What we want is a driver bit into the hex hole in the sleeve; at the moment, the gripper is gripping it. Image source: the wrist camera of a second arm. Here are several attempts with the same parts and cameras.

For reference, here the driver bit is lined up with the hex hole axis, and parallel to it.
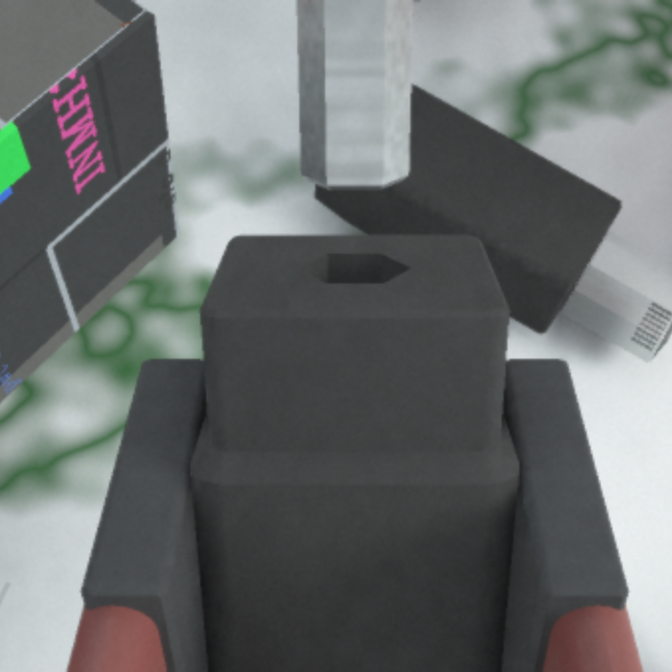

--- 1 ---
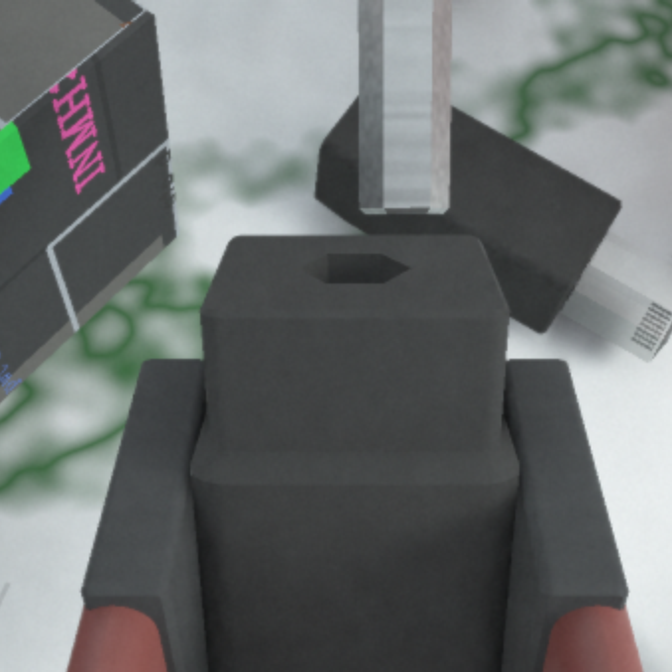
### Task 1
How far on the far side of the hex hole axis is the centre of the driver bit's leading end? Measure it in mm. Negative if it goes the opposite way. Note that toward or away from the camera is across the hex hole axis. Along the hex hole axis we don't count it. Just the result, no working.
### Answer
12.7
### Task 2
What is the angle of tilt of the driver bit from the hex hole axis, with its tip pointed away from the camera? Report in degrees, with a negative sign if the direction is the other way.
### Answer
-14
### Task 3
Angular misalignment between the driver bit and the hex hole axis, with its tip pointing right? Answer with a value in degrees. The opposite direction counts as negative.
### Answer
1
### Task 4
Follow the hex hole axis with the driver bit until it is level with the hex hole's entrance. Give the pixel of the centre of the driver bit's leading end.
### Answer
(404, 223)
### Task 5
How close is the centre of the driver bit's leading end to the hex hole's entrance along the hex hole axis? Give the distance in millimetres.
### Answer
0.8 mm

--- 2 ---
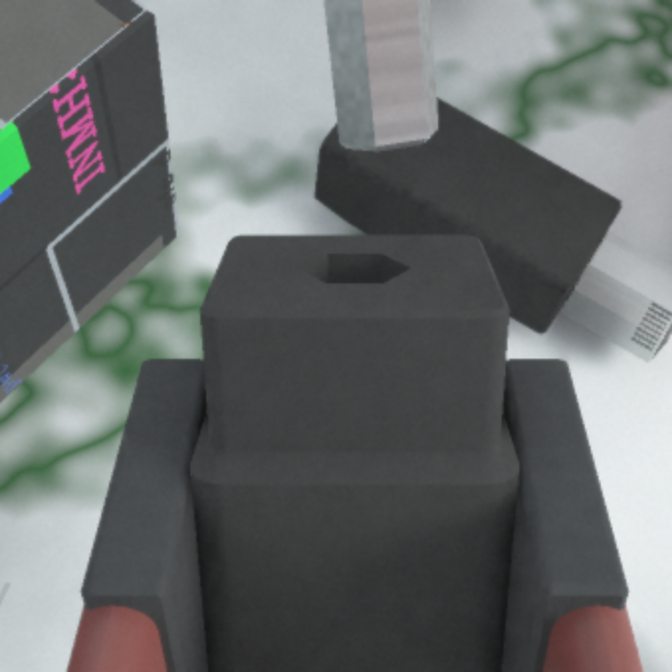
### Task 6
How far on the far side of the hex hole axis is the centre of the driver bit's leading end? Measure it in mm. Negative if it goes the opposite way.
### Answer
4.8
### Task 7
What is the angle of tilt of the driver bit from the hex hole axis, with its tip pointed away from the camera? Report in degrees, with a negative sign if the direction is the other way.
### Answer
0
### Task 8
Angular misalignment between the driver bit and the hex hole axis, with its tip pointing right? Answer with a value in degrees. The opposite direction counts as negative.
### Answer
6
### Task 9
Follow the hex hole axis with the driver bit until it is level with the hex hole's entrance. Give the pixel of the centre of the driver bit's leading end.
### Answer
(388, 249)
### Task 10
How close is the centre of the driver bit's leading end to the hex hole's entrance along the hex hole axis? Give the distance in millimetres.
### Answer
7.9 mm

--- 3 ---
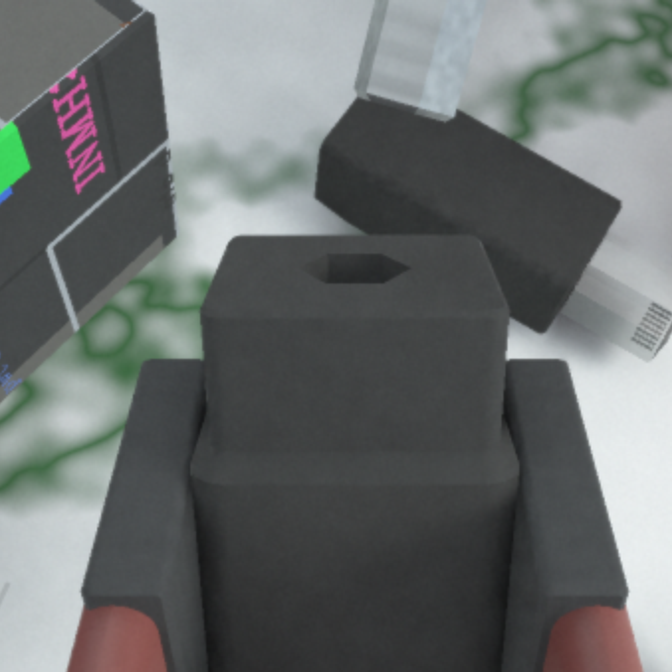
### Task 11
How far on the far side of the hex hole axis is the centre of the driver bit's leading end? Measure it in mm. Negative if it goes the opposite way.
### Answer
2.7
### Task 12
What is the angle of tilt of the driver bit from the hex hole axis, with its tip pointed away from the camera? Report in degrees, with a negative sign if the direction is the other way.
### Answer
-7
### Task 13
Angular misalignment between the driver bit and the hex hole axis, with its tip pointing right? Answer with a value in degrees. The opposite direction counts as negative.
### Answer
-15
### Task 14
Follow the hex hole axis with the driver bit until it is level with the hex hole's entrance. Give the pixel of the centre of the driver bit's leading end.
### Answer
(398, 257)
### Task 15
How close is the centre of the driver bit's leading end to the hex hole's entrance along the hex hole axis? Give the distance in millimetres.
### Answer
10.5 mm

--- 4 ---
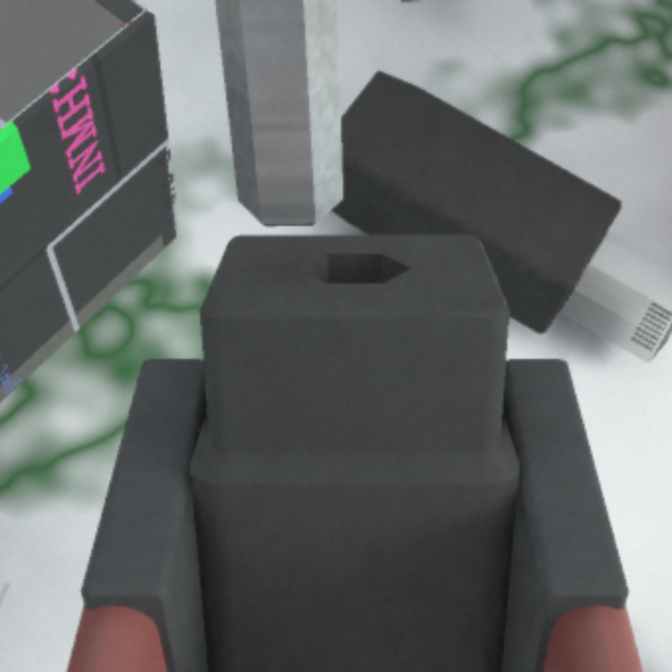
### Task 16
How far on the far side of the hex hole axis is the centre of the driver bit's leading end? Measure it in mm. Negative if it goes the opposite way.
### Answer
1.1
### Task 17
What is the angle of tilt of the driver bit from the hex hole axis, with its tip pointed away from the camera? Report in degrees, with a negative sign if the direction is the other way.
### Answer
16
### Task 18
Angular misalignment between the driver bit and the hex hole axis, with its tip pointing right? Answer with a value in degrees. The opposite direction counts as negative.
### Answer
2
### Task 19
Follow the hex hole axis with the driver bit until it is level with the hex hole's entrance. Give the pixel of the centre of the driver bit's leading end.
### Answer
(292, 264)
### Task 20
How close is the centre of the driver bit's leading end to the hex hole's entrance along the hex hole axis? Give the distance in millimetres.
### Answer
4.3 mm

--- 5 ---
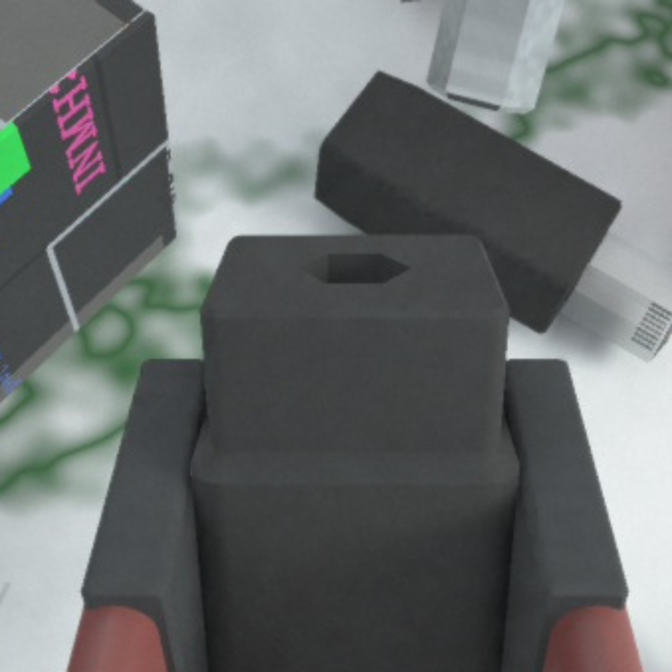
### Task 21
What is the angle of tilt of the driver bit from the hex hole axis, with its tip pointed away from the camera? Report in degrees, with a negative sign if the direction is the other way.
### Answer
-1
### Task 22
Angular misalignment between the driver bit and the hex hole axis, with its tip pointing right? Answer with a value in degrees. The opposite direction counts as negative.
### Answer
-12
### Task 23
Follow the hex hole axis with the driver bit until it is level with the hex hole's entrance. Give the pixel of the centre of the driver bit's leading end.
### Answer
(468, 268)
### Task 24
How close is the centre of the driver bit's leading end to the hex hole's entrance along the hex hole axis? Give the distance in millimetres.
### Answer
11.4 mm

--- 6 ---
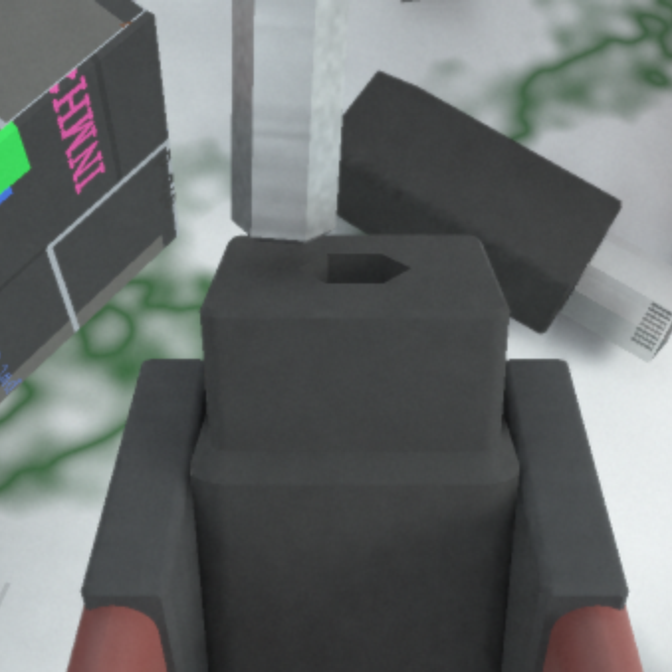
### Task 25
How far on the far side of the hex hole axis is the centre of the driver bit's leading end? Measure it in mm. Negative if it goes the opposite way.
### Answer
0.7
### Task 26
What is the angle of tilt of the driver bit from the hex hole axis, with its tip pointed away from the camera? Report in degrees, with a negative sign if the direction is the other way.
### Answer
4
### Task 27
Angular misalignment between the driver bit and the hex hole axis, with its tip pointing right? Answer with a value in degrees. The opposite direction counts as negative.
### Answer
-4
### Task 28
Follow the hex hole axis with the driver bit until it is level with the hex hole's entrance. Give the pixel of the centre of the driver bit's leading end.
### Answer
(284, 265)
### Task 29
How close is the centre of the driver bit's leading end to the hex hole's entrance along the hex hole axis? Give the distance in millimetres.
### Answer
2.6 mm
